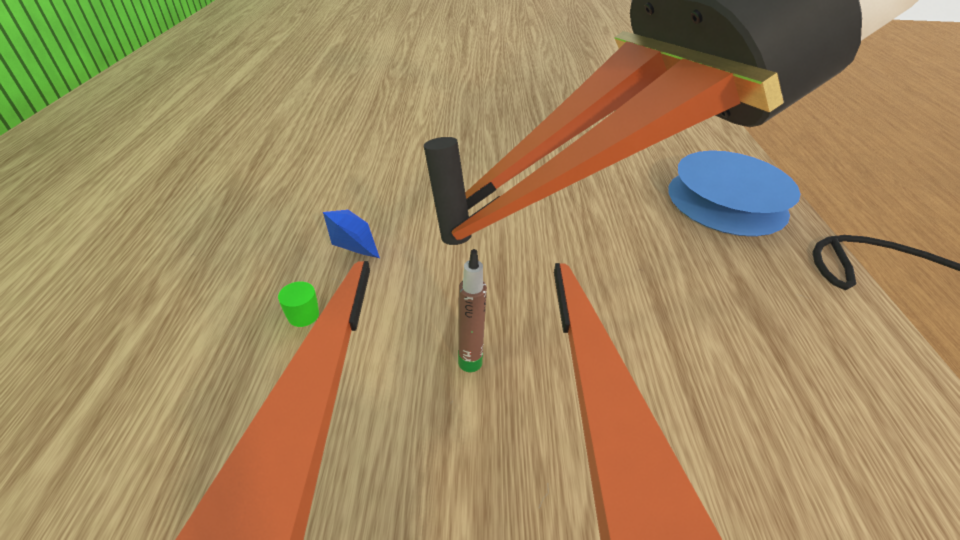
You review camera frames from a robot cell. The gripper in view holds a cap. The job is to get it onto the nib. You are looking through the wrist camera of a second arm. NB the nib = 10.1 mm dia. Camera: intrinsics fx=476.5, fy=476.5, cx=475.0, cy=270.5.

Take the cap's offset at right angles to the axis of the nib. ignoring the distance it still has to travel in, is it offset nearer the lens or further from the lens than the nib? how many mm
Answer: further from the lens, 5.9 mm
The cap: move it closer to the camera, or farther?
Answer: Closer
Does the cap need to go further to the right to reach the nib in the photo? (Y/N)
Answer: Y
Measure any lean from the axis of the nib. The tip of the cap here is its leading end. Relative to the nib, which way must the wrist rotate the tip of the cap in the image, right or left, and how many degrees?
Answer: Left, 9 degrees
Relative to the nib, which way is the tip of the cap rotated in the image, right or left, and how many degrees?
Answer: Right, 9 degrees
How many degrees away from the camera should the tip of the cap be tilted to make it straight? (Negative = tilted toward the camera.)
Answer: 8°
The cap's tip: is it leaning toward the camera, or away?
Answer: toward
